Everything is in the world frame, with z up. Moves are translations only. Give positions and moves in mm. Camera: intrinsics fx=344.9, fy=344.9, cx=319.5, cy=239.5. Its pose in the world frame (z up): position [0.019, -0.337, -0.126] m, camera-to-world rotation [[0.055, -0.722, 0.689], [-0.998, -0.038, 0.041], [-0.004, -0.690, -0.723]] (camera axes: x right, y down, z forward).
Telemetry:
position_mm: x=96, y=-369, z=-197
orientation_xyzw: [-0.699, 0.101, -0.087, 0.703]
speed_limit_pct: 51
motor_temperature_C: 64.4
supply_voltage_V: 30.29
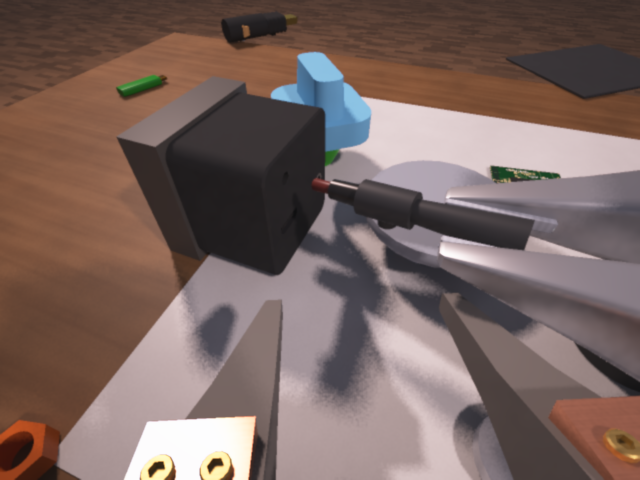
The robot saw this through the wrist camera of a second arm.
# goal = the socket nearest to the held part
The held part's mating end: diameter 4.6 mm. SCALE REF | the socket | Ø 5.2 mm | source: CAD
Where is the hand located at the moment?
x=96, y=-369, z=-197

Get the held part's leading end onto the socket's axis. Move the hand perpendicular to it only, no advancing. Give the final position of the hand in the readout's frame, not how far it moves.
x=95, y=-369, z=-197
